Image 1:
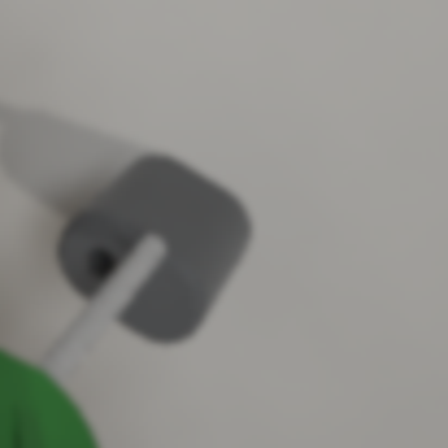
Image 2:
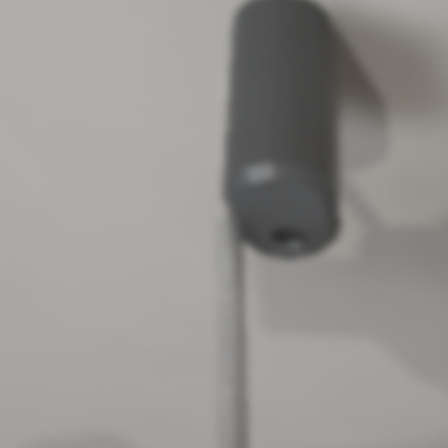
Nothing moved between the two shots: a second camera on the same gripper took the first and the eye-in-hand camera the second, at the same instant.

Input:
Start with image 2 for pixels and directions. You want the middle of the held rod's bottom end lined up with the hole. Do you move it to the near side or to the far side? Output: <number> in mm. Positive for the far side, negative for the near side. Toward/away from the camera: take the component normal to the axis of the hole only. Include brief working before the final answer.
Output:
Image 2: tip at x=229, y=221, hole at x=288, y=238
Image 1: tip at x=153, y=247, hole at x=99, y=263
Let g be the gap along the axis, d the offset away from image 2's camera, and s the offset to the right in image 2
s ≈ -9.5 mm
In image 2 it looks -2.4 mm out along the axis: 0.87 g + 0.5 d + 0.02 s = -2.4
In image 1 it looks 4.6 mm across the axis (right is positive): -1.0 d + 0.04 s = 4.6
Solving: g = 0.3 mm, d = -5.0 mm
Answer: 5.0
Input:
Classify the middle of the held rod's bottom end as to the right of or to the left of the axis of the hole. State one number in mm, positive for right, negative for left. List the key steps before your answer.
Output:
Tip at x=229, y=221, hole at x=288, y=238
Gap along the axis ≈ 0.3 mm
Pushed straight in, it lands at x=229, y=219
Its miss has a component of 59.7 px left
Scale that way ≈ 6.27 px/mm
Offset = 59.7 / 6.27 = 9.5 mm
Answer: -9.5
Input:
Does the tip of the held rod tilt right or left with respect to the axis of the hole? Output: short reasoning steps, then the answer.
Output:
Tip at x=229, y=221
30 mm back along its center line: x=233, y=407
If it were straight, that would be at x=219, y=407
The difference has a component of 13.8 px right
At about 7.1 px/mm, that's 13.8 / 7.1 = 1.9 mm
Its rear end leans asin(1.9 / 30) = 4° that way, so its tip points left
Answer: left
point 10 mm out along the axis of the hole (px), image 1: x=78, y=286
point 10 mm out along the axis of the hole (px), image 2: x=287, y=295
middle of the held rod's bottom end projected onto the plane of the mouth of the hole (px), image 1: x=154, y=246
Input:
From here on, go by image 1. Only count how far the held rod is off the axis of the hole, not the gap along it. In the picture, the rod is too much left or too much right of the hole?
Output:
Too much right
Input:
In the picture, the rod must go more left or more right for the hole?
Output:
More left
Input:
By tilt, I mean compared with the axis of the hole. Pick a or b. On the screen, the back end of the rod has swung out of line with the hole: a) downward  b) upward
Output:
a
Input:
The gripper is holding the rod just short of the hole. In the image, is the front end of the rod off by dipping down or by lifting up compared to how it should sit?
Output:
up
